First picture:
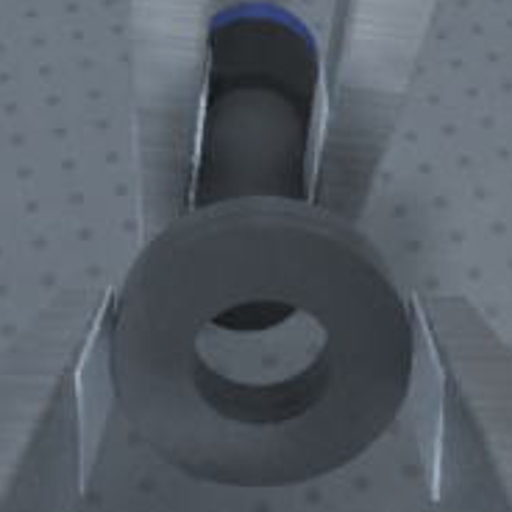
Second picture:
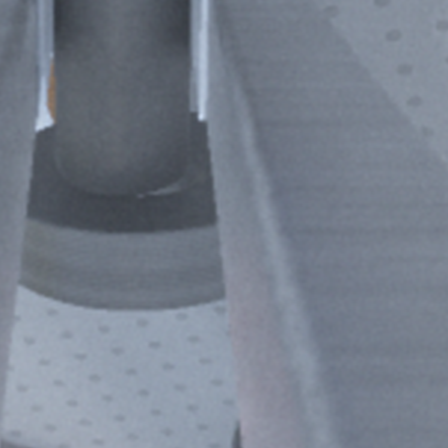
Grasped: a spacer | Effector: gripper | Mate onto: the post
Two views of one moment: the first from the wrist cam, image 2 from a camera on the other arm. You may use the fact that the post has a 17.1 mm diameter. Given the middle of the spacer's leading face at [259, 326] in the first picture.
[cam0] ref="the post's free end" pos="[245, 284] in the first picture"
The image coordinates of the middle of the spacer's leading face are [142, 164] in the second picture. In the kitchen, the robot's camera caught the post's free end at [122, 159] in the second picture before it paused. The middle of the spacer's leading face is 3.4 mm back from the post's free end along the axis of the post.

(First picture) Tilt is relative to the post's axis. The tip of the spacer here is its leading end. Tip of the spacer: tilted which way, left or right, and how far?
3° to the left

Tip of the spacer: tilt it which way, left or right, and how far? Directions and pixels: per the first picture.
3° to the right

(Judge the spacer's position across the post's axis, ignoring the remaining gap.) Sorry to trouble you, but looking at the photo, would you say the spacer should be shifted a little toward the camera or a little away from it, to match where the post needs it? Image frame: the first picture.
toward

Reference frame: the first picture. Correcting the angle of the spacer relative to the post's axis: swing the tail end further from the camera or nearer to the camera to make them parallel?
further
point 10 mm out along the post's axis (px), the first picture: [243, 328]
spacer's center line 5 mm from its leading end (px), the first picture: [261, 345]
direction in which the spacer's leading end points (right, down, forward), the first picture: [-0.04, -0.42, 0.91]
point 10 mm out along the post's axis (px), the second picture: [122, 227]
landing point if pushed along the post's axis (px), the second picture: [142, 141]
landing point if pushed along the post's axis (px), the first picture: [259, 311]

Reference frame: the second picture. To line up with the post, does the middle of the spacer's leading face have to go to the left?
yes
